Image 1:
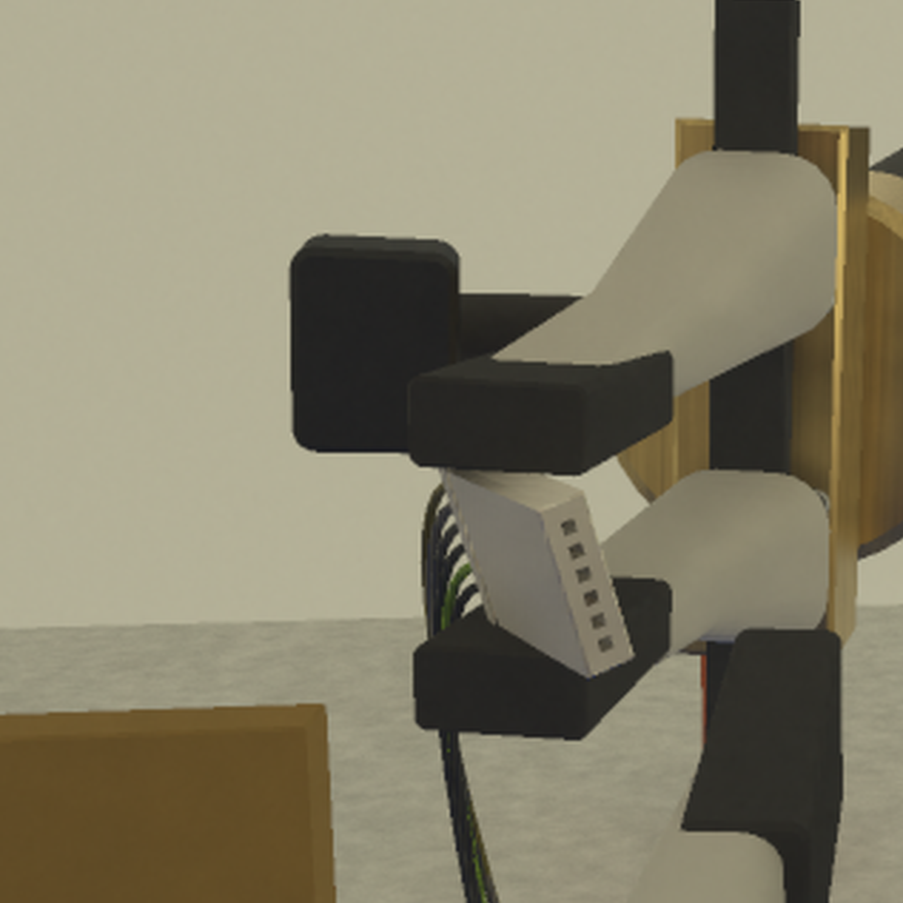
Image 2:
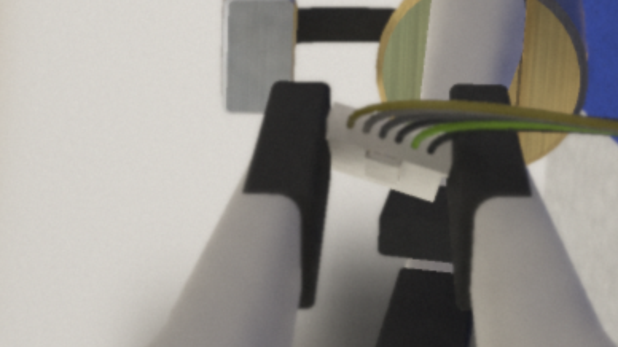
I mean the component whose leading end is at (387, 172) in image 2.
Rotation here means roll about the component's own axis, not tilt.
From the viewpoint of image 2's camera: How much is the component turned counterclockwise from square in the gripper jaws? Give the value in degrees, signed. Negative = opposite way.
-17
